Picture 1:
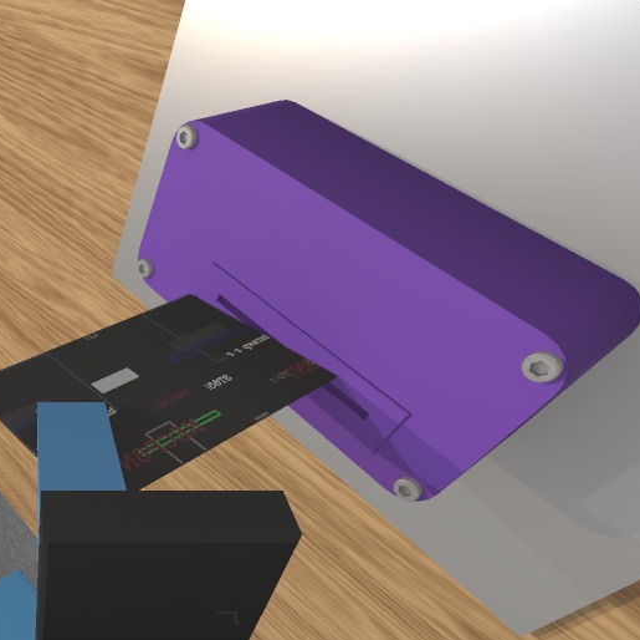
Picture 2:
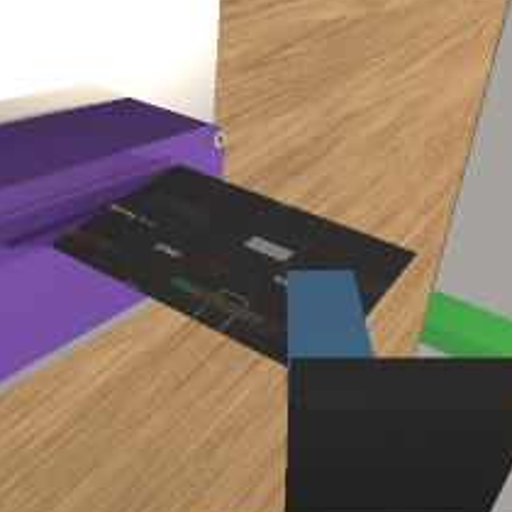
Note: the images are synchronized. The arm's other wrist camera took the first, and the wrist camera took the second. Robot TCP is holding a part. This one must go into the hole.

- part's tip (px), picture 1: x=256, y=331
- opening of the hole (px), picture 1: x=286, y=353
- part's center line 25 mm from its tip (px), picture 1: x=198, y=359
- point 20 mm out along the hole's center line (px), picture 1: x=240, y=376
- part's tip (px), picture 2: x=120, y=201
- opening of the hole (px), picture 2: x=91, y=213
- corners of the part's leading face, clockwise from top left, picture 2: x=53, y=241, x=175, y=165, x=175, y=167, x=54, y=243
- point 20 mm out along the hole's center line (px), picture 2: x=141, y=236
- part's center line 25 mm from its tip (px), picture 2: x=182, y=228
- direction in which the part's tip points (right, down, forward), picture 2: [-0.82, -0.38, 0.42]
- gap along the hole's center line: 0 mm
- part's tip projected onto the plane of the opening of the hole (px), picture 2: x=119, y=201
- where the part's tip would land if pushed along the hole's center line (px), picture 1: x=257, y=331
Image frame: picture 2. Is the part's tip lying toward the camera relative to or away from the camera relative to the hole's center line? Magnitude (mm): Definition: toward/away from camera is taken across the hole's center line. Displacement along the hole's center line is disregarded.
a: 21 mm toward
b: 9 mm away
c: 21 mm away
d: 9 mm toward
b
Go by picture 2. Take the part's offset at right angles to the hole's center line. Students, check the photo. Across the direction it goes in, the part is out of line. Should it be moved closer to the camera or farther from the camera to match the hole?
Closer
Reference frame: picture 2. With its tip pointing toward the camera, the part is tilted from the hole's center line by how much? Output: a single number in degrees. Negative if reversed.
0
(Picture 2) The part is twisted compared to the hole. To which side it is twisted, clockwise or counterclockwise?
Counterclockwise
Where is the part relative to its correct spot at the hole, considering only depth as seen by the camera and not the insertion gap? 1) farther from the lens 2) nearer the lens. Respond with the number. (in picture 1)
1
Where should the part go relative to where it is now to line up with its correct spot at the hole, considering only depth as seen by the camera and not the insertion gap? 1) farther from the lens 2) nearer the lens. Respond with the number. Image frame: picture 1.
2
